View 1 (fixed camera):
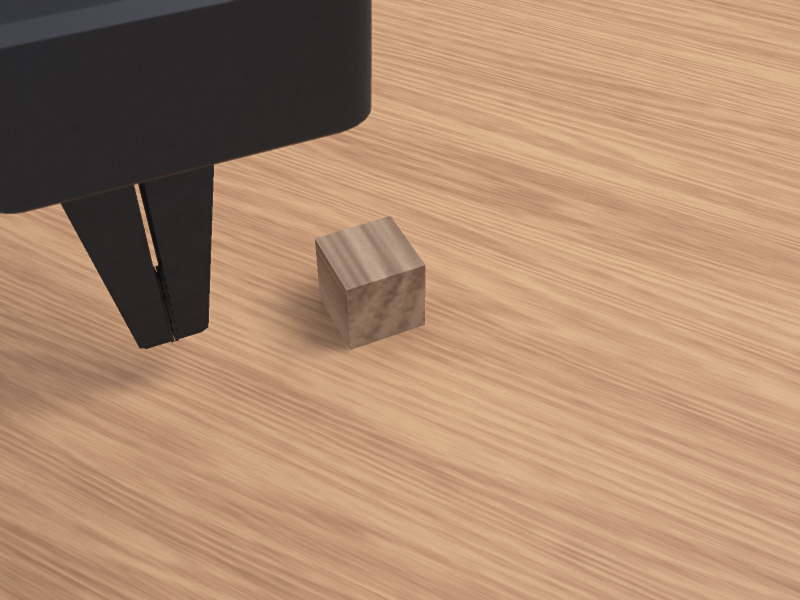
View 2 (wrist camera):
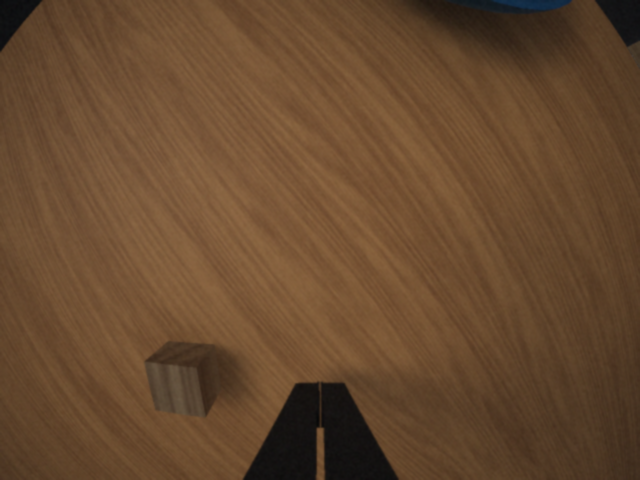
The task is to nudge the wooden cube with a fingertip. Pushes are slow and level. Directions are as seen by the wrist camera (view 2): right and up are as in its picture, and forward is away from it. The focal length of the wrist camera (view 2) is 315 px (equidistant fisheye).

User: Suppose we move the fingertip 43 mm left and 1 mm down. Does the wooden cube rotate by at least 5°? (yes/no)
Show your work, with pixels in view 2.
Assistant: The push goes from [320, 387] to [198, 384].
In view 2, it goes mostly left.
The center of mass is at [185, 377]. Projected to the push's height, it's at [180, 382].
The push's line passes through the center of mass.
Pushing left, through the center of mass, slides it with almost no turn.
Answer: no

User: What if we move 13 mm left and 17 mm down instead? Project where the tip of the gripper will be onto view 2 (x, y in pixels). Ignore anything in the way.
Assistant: [282, 426]
